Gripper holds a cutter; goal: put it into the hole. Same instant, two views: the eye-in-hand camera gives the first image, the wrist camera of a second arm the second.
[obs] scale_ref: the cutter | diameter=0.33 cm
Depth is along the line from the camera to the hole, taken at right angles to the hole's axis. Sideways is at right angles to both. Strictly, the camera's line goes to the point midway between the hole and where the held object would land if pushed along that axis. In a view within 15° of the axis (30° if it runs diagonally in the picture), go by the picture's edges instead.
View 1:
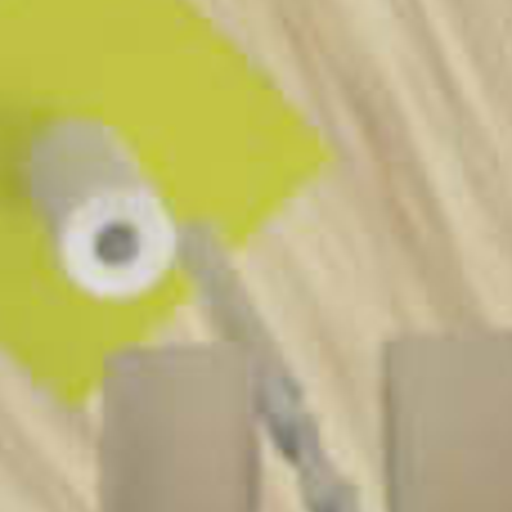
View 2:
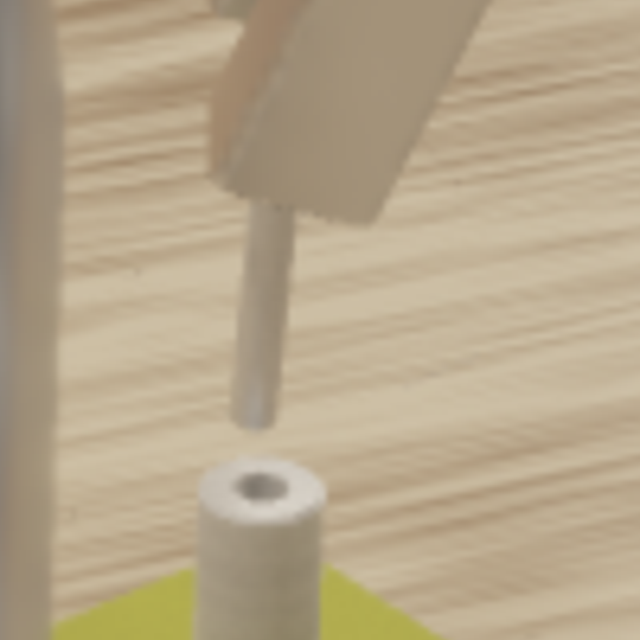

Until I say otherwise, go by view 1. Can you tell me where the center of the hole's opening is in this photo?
(116,246)
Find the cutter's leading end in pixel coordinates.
(193,236)
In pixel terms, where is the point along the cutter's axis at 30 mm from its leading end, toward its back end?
(300,438)
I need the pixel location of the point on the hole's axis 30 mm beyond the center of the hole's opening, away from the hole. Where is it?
(214,425)
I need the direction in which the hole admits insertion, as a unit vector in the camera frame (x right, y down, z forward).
[-0.19, -0.44, 0.88]
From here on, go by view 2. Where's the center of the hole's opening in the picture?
(261,487)
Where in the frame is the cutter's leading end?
(251,422)
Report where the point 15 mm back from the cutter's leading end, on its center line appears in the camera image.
(271,229)
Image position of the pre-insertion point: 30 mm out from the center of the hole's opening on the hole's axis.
(277,86)
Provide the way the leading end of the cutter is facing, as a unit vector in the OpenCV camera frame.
[-0.06, 0.89, 0.45]
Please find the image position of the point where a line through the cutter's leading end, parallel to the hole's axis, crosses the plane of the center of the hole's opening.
(251,445)
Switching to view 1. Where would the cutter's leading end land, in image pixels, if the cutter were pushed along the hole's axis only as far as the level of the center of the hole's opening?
(187,227)
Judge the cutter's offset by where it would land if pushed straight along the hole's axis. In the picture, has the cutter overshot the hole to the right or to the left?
It has overshot to the right.
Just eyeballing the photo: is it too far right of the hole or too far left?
It's too far right.
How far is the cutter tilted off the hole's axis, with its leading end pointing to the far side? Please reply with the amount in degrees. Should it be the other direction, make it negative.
-2
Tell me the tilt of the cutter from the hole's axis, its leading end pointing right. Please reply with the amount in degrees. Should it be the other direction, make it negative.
2
